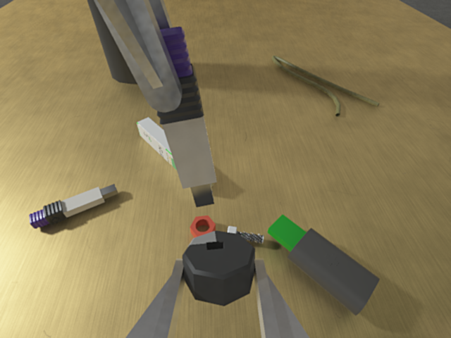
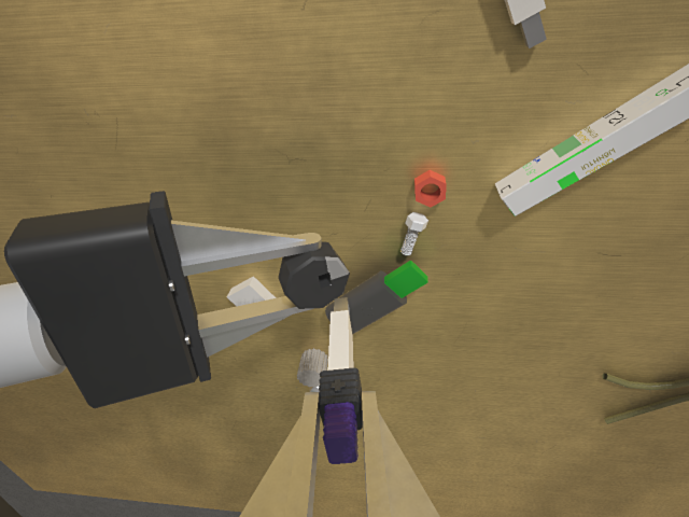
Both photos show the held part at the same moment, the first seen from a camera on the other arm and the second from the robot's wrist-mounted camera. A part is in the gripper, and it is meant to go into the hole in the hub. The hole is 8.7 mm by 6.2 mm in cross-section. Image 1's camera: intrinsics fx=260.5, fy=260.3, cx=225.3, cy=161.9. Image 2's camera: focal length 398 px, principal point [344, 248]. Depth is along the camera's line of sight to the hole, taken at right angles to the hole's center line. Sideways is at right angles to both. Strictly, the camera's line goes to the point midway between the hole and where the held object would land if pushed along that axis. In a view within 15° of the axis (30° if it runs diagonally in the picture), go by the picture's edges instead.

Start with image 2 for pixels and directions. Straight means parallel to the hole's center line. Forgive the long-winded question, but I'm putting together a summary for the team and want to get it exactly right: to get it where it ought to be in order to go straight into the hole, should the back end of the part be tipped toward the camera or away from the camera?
Away
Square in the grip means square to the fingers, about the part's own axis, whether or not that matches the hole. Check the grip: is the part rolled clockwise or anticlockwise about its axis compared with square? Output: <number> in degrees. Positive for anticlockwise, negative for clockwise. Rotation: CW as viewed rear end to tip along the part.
+6
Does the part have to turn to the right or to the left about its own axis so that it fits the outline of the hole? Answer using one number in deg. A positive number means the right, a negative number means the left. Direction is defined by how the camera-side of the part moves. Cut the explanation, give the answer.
0
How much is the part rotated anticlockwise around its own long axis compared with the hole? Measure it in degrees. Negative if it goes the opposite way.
0
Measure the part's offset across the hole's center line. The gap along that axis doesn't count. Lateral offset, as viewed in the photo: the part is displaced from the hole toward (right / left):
Right
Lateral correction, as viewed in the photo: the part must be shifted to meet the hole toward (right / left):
Left
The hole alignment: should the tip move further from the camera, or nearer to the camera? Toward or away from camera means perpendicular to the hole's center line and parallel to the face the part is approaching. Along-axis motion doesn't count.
further
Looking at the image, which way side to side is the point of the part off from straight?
Right
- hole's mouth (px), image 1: [215, 245]
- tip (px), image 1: [204, 201]
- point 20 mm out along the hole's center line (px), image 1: [214, 209]
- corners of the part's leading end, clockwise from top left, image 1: [195, 198], [212, 195], [214, 204], [196, 207]
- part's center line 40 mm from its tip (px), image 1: [186, 128]
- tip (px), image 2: [342, 305]
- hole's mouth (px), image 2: [325, 280]
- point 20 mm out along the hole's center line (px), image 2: [338, 305]
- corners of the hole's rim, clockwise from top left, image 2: [318, 276], [329, 272], [332, 285], [320, 288]
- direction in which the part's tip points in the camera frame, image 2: [0.00, -0.47, 0.88]
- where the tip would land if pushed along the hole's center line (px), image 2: [325, 274]
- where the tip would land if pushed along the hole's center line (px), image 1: [206, 245]
